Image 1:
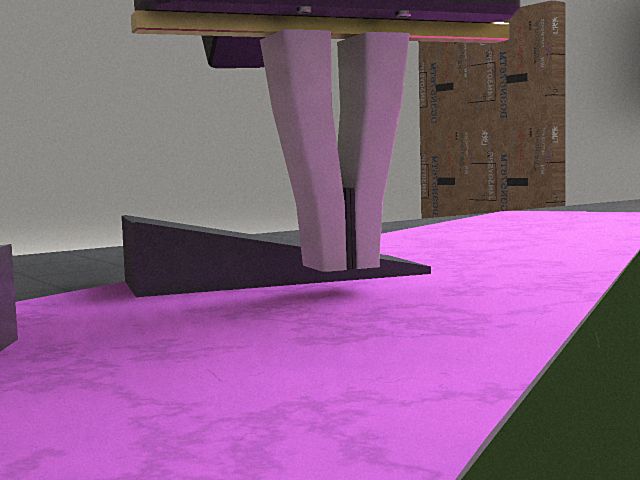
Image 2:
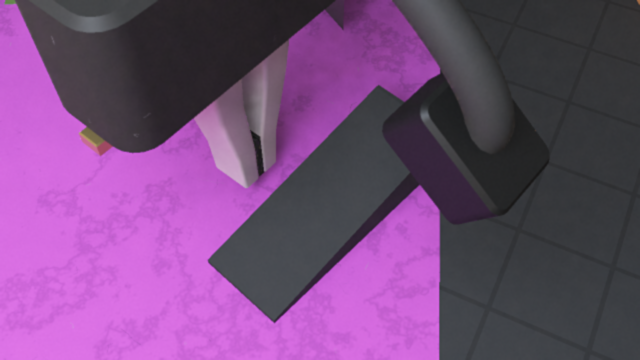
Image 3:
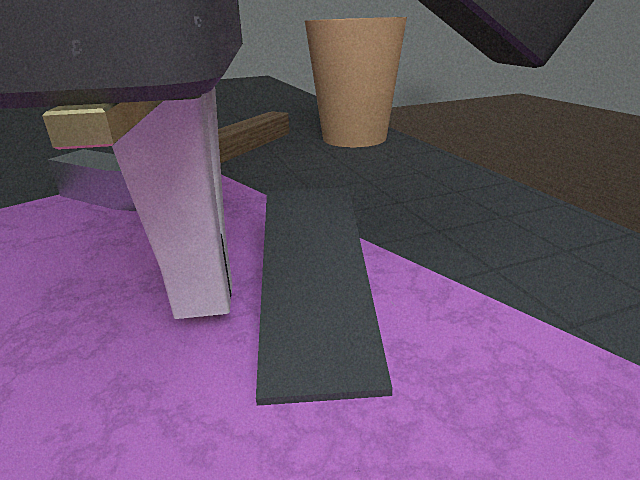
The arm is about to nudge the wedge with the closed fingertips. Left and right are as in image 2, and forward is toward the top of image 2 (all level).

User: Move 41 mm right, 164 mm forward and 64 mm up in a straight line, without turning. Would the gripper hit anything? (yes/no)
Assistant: no
